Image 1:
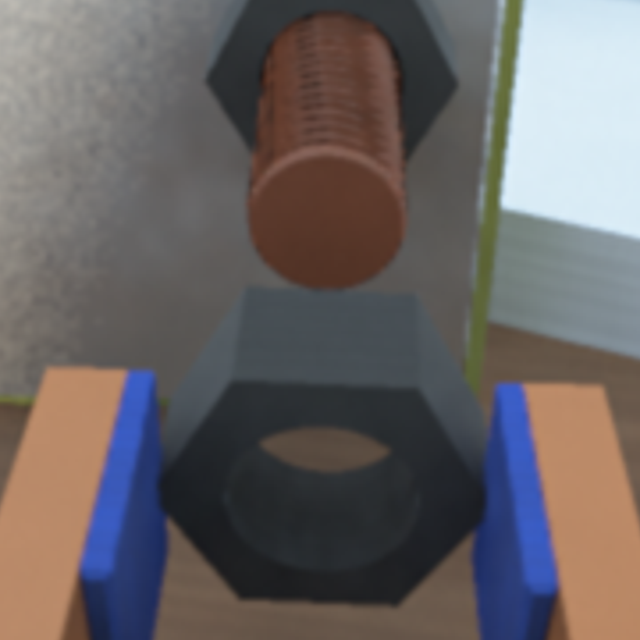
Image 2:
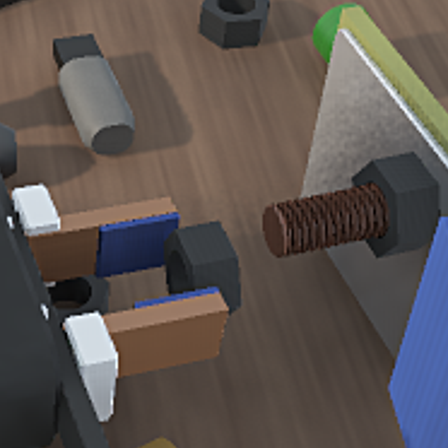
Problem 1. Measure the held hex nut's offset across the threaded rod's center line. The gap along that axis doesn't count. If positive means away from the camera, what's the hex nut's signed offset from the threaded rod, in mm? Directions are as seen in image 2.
+7.9 mm
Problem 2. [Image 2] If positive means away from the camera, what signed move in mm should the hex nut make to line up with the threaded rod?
-7.9 mm
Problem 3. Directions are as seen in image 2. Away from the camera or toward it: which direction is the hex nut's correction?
Toward the camera.
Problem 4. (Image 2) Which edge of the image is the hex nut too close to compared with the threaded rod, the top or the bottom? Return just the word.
bottom
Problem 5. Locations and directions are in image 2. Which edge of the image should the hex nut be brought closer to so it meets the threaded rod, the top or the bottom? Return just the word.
top
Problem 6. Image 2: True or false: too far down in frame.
True
